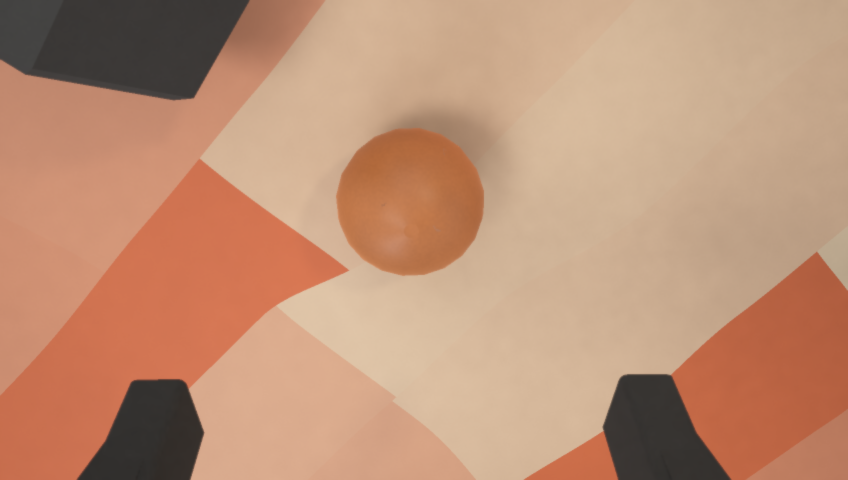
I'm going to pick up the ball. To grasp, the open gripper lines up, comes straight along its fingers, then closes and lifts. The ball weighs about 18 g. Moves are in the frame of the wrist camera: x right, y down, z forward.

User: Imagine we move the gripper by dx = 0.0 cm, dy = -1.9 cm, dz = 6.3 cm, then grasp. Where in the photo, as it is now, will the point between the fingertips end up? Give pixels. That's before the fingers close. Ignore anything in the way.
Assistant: [411, 275]

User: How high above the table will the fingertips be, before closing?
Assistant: 1.8 cm

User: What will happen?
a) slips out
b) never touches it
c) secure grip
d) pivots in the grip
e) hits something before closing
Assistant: a
